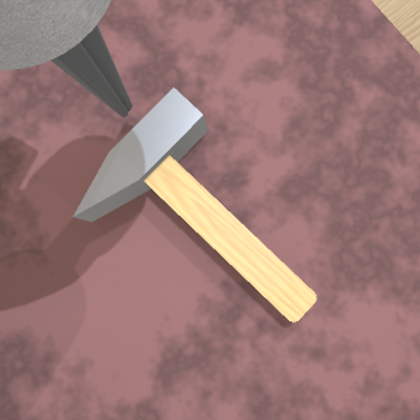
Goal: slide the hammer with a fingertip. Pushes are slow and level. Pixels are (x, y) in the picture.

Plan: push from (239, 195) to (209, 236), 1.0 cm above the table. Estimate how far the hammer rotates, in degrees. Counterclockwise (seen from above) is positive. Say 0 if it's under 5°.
-21
